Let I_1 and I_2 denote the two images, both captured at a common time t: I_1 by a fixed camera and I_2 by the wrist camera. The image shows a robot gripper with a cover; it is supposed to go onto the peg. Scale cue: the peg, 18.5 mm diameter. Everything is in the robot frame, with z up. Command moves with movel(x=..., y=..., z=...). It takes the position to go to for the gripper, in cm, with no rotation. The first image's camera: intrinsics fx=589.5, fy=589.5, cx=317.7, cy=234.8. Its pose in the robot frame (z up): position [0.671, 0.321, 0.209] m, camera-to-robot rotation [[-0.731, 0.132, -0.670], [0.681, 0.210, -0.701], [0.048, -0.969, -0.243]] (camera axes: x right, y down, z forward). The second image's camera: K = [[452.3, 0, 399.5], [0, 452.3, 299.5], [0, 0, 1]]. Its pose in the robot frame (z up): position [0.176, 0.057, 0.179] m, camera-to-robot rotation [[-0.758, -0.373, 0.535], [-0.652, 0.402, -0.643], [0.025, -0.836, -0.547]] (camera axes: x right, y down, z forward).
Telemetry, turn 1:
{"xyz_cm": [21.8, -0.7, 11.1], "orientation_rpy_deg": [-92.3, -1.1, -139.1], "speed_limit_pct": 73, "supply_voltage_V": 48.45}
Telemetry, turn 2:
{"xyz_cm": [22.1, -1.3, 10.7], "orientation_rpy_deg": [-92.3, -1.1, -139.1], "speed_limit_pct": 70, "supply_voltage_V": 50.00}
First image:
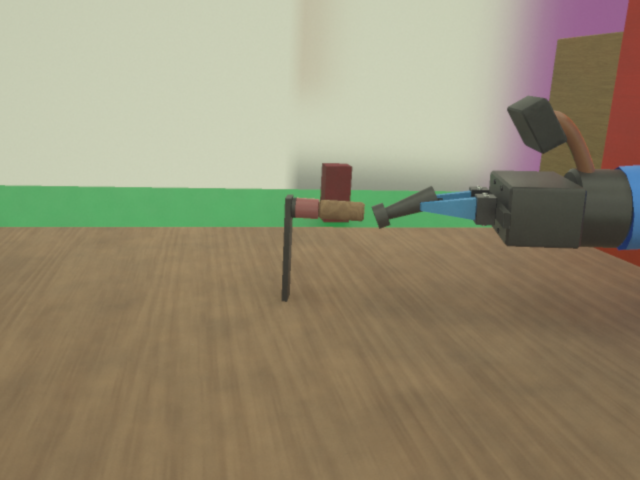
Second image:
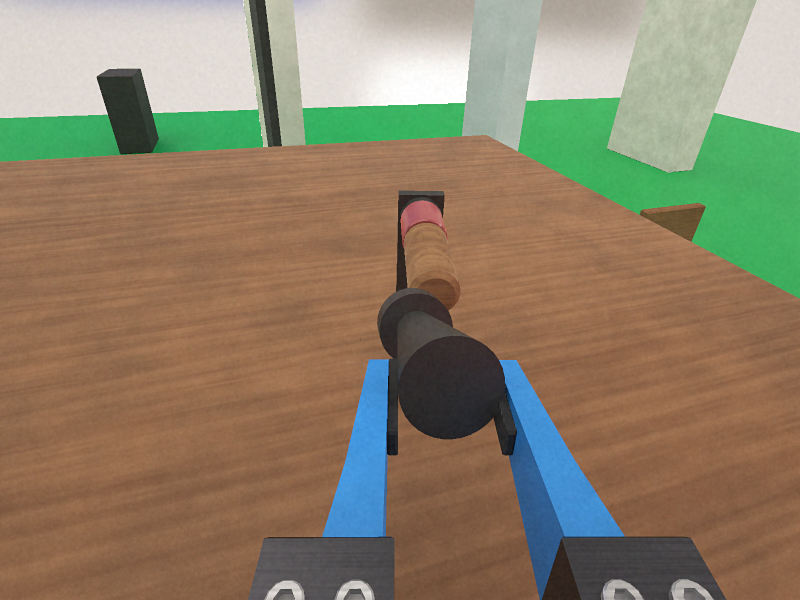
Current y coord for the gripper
-1.3 cm
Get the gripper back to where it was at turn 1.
movel(x=21.8, y=-0.7, z=11.1)
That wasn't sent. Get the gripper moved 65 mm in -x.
movel(x=15.6, y=-1.3, z=10.7)
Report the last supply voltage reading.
50.00 V
